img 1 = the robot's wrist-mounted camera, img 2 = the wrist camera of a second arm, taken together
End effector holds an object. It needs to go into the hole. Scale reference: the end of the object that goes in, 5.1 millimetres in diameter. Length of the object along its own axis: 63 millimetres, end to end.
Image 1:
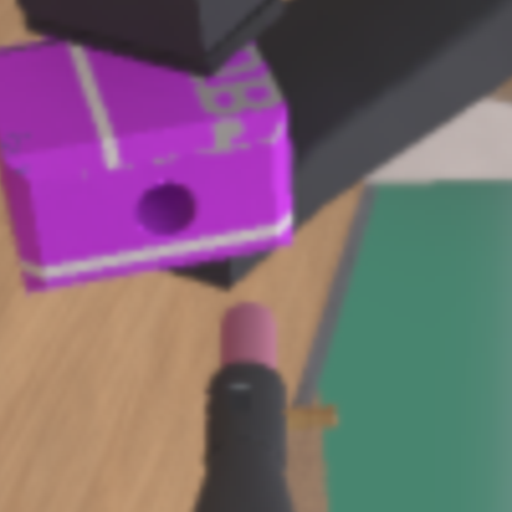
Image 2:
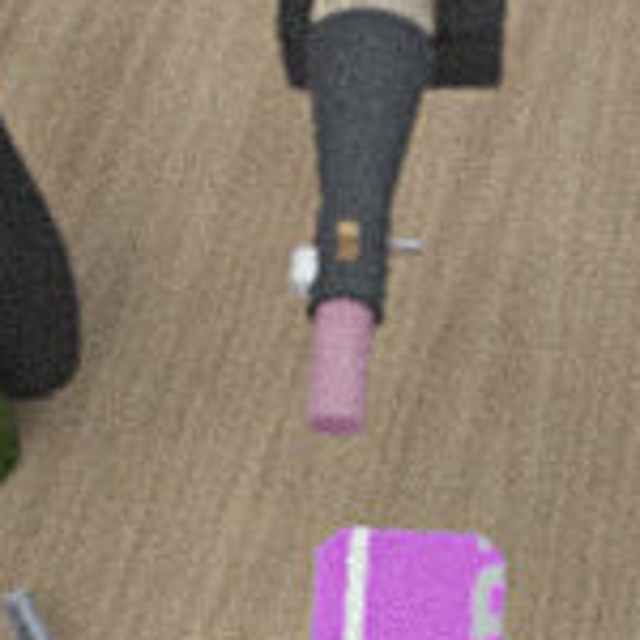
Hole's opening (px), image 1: (166, 210)
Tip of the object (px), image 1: (248, 322)
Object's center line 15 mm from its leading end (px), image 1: (246, 421)
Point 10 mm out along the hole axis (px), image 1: (187, 267)
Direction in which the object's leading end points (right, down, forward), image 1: [0.04, -0.67, 0.75]
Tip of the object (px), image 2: (334, 426)
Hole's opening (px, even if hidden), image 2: (418, 543)
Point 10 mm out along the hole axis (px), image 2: (424, 434)
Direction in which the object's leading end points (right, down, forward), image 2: [-0.08, 0.95, -0.31]
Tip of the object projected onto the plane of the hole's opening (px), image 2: (328, 533)
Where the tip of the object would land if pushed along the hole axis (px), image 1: (226, 268)

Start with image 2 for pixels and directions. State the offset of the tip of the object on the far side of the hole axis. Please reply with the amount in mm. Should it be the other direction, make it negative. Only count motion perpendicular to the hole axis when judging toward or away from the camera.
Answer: -5

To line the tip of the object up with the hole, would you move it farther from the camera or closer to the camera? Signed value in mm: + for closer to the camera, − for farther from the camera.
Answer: -5

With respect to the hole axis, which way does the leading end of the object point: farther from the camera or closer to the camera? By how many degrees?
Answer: 13.8 degrees closer

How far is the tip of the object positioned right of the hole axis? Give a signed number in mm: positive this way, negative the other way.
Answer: -8

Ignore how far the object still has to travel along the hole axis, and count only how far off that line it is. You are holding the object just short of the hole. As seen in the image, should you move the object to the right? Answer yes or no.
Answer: Yes

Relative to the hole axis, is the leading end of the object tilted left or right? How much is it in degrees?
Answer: 1.5 degrees left

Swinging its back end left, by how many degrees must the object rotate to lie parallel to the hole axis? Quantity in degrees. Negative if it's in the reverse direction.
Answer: 1.5

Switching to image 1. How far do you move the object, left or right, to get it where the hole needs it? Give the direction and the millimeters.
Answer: 3 mm left

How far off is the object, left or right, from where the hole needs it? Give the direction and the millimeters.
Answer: 3 mm right
